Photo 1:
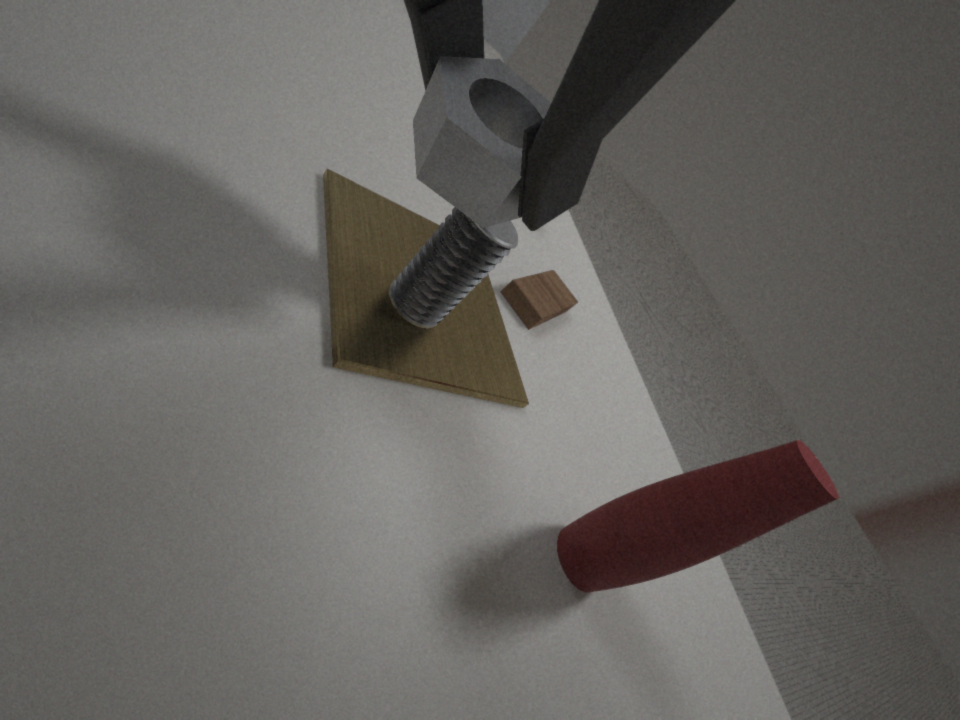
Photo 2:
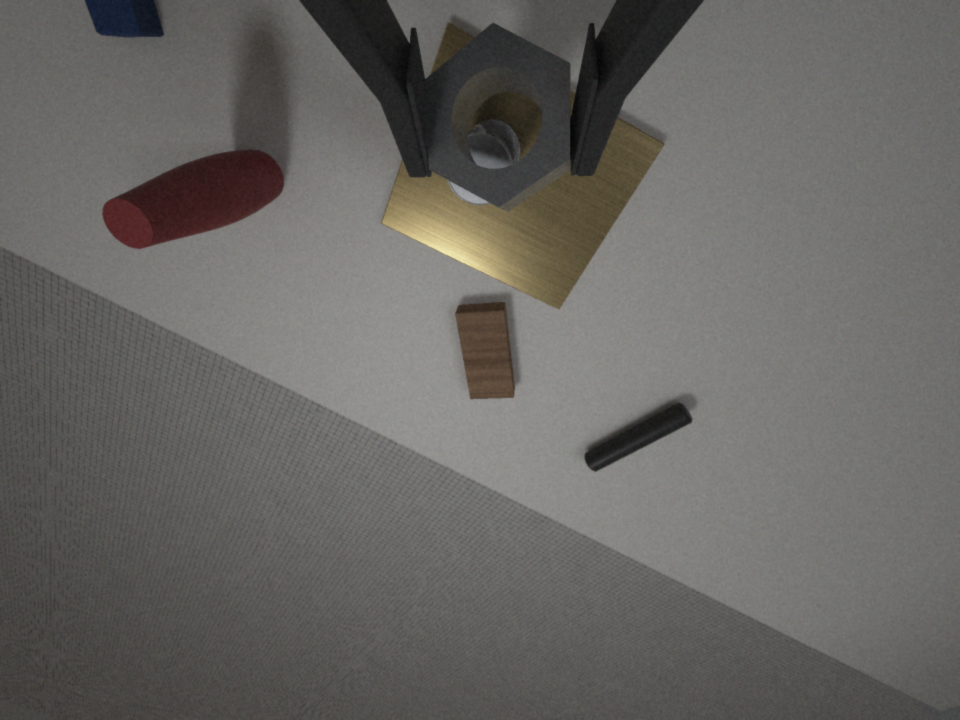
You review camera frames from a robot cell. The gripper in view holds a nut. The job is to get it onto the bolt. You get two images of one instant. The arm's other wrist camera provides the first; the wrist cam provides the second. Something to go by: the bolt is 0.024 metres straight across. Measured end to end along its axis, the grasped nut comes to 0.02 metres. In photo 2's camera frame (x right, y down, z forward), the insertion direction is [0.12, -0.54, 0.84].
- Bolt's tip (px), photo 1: (493, 218)
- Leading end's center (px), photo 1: (474, 169)
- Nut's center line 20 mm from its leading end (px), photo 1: (509, 114)
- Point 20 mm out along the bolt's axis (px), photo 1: (536, 171)
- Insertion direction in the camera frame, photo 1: [-0.63, 0.53, 0.56]
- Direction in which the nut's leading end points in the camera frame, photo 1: [-0.47, 0.39, 0.79]
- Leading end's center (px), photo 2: (506, 136)
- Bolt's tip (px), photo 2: (479, 170)
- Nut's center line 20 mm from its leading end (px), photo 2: (496, 119)
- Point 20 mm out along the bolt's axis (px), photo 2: (471, 182)
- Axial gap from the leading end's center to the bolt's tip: 8.6 mm
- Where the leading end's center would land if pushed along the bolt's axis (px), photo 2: (508, 133)
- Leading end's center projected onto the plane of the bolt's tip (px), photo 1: (457, 191)
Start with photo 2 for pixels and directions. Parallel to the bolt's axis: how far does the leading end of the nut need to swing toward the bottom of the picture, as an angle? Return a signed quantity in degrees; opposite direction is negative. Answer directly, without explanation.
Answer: -17
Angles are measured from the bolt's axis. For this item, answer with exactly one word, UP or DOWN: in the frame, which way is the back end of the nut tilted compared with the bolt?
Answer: UP
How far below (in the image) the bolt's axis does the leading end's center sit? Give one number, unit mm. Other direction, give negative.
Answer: -11.6
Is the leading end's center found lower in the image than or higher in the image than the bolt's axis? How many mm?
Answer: Higher, 11.6 mm
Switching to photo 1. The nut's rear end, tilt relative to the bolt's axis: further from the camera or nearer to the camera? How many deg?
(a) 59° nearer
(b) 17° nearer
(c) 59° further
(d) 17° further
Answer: b
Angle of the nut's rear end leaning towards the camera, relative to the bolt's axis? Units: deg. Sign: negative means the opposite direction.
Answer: +17
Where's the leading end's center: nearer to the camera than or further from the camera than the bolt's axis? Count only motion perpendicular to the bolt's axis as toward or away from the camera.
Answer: Nearer
